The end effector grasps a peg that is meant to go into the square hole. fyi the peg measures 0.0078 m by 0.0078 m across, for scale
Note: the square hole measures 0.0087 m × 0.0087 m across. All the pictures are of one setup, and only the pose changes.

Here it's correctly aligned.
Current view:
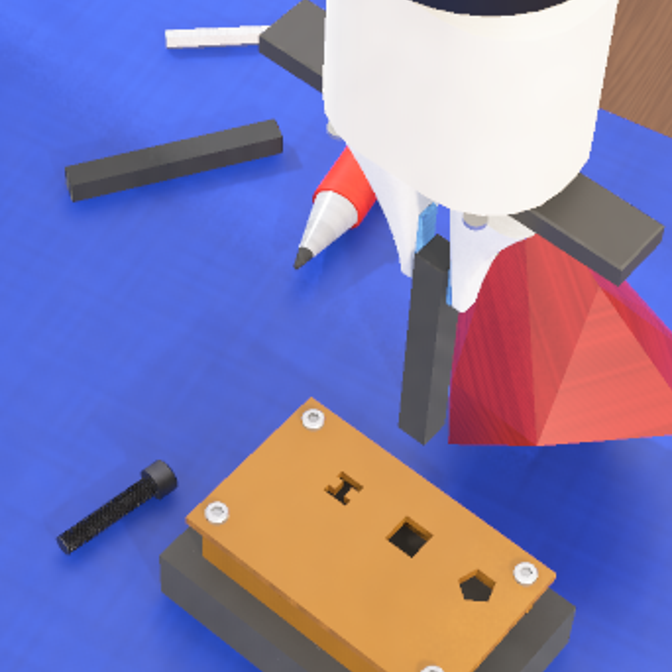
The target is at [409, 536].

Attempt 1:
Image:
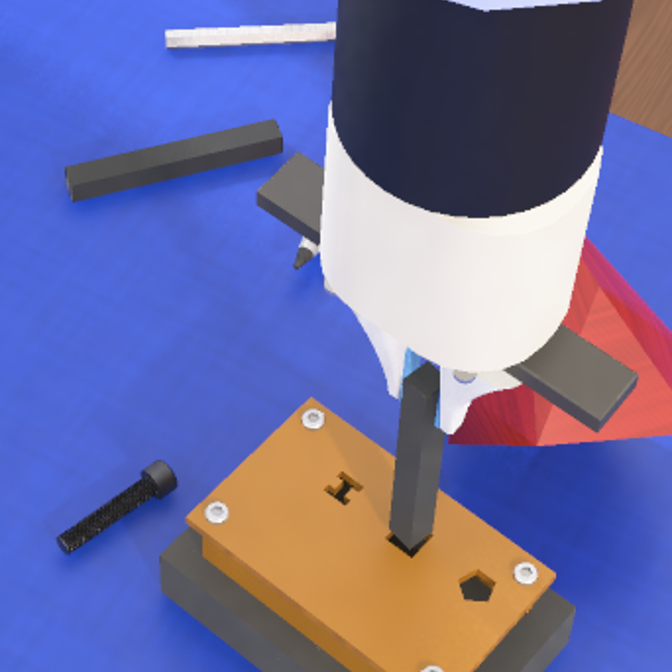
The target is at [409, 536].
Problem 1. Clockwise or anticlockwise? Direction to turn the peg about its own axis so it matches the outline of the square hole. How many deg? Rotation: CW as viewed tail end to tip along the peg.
Anticlockwise, 8 degrees
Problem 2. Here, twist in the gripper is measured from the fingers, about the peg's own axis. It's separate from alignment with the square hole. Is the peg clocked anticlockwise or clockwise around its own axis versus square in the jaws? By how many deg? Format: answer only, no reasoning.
Clockwise, 10 degrees
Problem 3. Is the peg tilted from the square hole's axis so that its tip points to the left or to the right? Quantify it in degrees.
0 degrees
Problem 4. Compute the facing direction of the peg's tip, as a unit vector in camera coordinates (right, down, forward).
[-0.06, 0.65, 0.75]

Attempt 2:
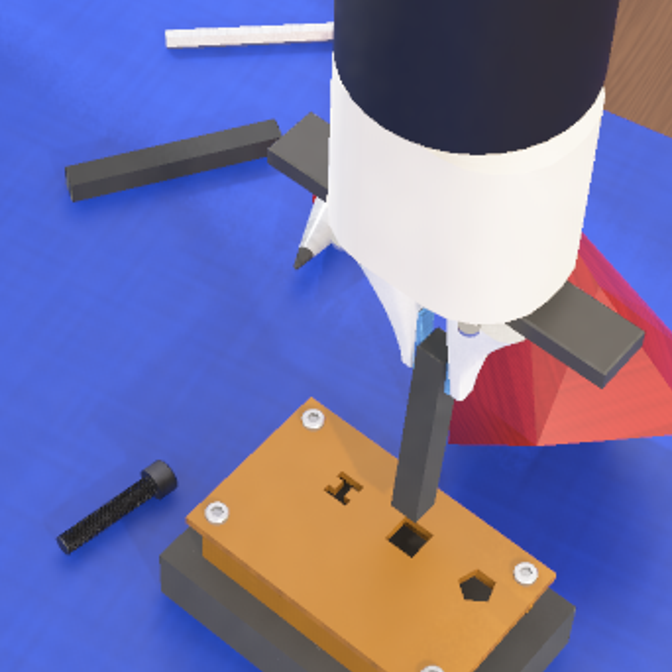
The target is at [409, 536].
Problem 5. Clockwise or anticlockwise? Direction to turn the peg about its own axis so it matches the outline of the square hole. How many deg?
0 degrees
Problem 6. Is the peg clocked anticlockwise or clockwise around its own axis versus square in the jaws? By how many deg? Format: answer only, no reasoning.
0 degrees
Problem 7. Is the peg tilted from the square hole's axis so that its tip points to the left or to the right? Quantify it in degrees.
Left, 2 degrees
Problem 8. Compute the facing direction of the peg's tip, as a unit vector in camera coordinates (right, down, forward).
[-0.10, 0.67, 0.74]

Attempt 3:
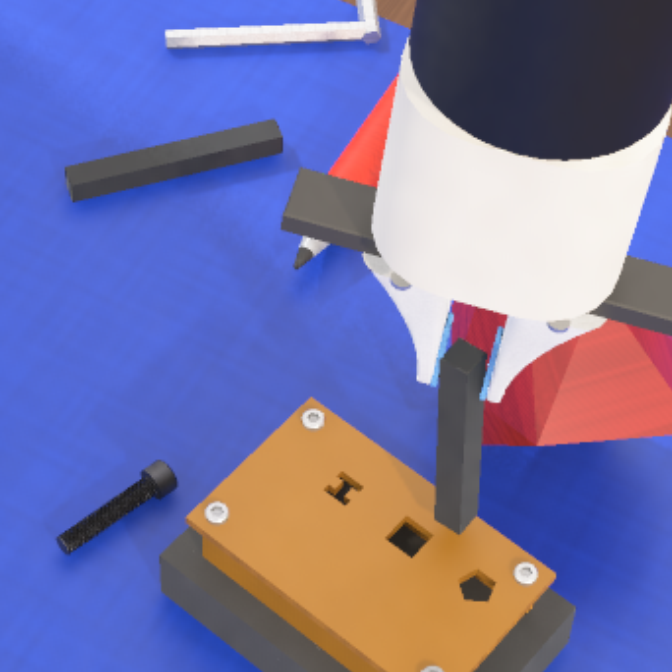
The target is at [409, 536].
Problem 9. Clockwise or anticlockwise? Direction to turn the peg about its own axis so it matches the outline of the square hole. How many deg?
Clockwise, 3 degrees
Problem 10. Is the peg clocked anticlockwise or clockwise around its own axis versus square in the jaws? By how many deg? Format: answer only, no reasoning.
Clockwise, 23 degrees
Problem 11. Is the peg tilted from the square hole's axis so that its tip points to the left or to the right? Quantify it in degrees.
Right, 3 degrees
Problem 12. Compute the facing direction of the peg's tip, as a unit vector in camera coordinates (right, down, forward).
[-0.01, 0.68, 0.73]

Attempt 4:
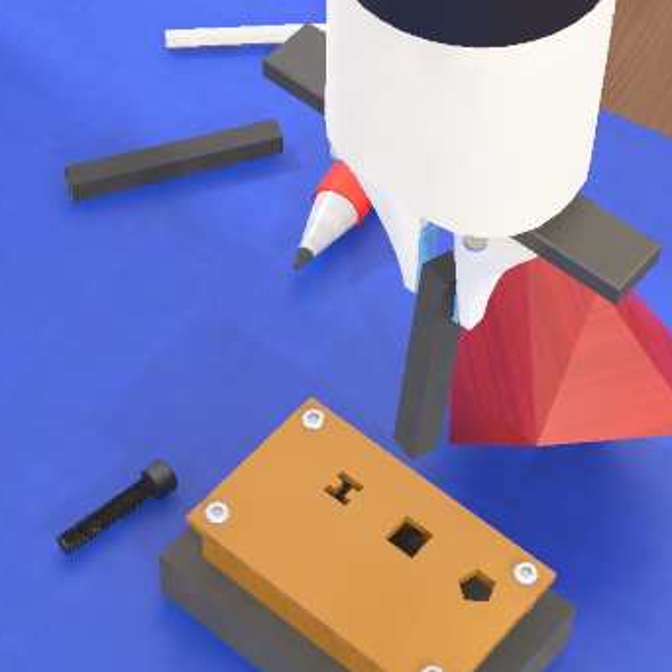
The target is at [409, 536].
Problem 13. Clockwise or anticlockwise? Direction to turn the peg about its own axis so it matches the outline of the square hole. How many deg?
Anticlockwise, 15 degrees
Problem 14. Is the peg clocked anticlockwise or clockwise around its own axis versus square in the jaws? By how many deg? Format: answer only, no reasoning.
Clockwise, 15 degrees
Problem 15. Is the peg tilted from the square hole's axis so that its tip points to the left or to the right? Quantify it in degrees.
Left, 2 degrees
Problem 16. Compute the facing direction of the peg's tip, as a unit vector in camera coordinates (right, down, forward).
[-0.10, 0.67, 0.73]

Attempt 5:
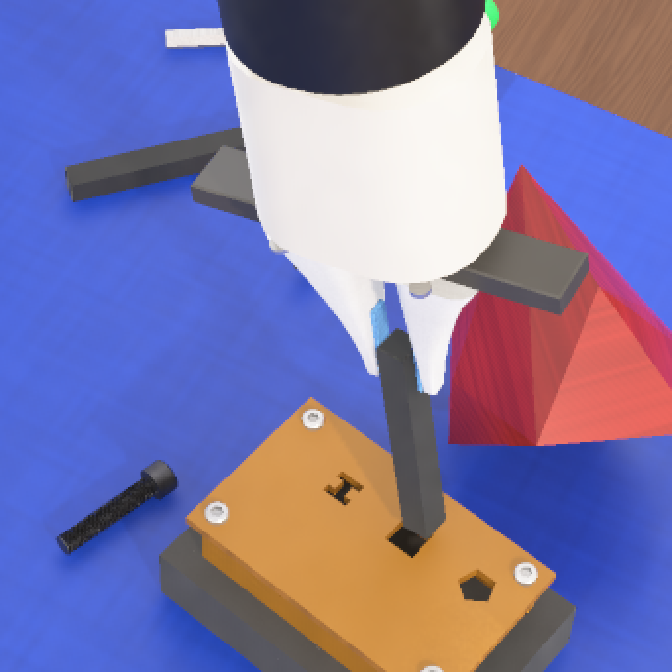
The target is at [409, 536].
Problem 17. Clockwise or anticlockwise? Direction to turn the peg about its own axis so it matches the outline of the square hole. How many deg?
Clockwise, 1 degree
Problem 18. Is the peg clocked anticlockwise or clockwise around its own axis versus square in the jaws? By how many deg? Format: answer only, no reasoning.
Clockwise, 10 degrees
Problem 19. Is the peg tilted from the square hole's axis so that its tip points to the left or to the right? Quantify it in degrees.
Right, 9 degrees
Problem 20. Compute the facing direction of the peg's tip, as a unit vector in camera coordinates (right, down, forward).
[0.09, 0.74, 0.67]

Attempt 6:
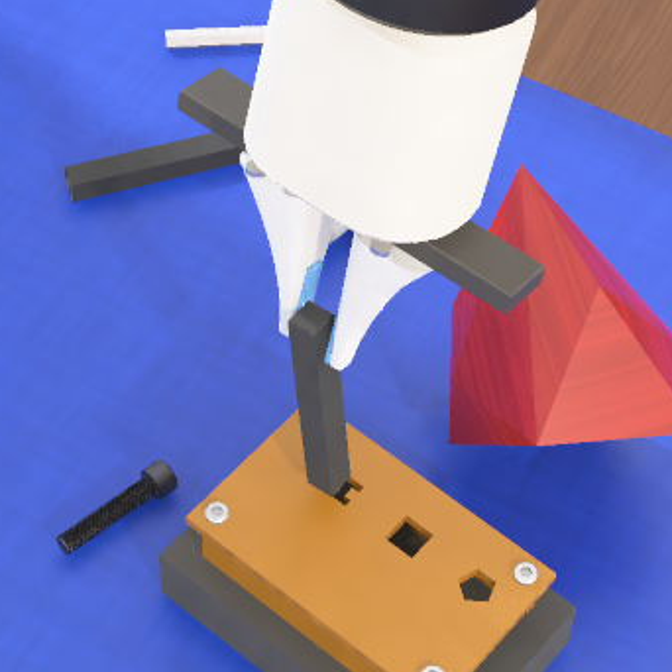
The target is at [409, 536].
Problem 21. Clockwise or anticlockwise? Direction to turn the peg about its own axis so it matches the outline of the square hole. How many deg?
Clockwise, 3 degrees
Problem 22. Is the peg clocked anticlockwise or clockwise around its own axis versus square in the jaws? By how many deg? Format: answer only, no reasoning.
0 degrees
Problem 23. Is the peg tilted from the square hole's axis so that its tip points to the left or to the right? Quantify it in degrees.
Right, 6 degrees
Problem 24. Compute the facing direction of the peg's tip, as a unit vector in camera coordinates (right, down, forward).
[0.03, 0.68, 0.73]

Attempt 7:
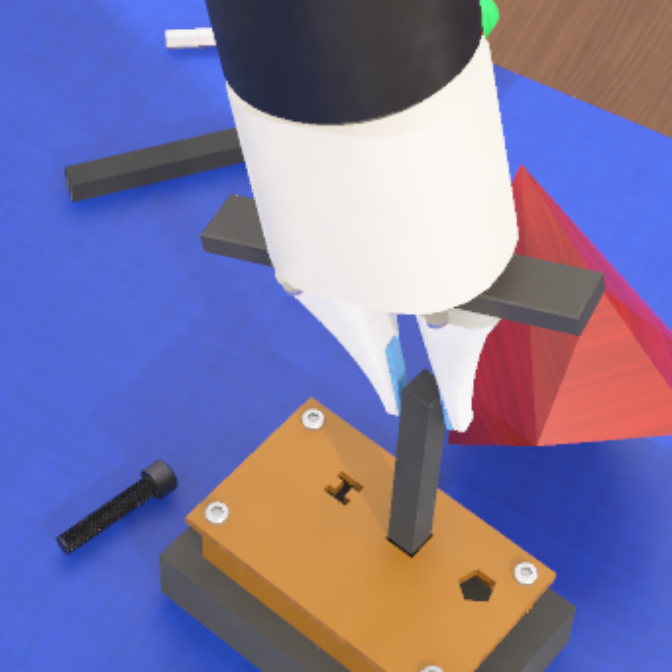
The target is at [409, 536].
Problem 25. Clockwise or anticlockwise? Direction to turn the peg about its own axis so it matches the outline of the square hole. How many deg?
0 degrees
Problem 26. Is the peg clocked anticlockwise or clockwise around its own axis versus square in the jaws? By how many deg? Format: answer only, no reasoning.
Clockwise, 15 degrees
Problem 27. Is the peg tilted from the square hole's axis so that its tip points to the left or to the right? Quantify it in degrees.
0 degrees
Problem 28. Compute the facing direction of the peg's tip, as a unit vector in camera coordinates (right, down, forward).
[-0.06, 0.65, 0.76]
